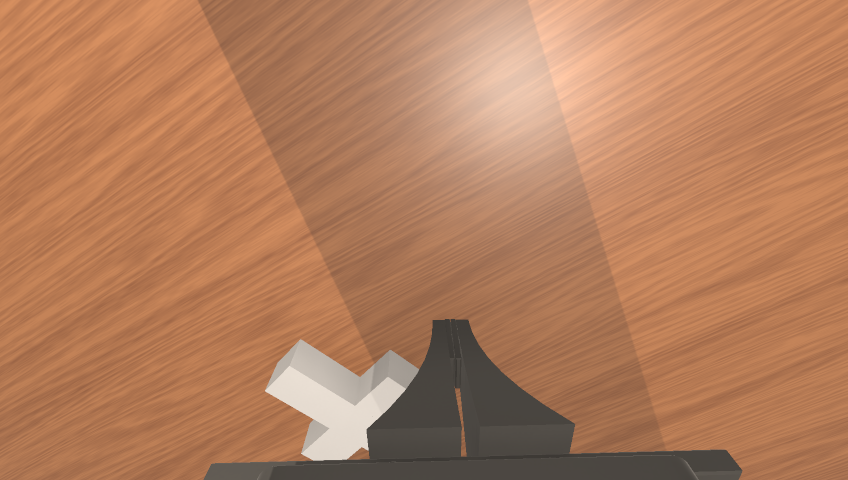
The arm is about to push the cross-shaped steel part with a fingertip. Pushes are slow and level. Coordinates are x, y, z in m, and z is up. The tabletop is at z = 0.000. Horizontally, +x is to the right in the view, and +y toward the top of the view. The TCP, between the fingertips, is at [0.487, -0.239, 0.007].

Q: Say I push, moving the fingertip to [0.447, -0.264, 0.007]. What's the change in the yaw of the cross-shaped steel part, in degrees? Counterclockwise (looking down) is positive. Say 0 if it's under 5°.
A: 32
